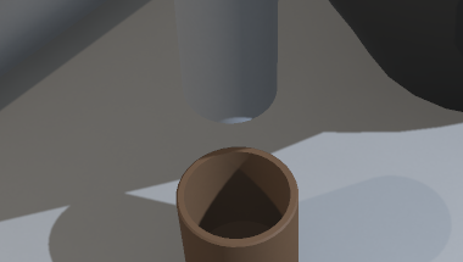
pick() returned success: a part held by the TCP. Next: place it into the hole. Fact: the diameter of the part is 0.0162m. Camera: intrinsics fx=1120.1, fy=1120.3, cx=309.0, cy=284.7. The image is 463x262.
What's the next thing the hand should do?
It's lined up and straight, so slide it straight in.
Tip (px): [230, 86]
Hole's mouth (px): [237, 194]
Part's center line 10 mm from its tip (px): [228, 45]
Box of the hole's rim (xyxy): [184, 152, 290, 238]
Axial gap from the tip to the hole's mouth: 0.0302 m
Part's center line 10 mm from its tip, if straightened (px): [227, 46]
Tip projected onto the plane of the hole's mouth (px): [238, 189]
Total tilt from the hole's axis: 1 degree
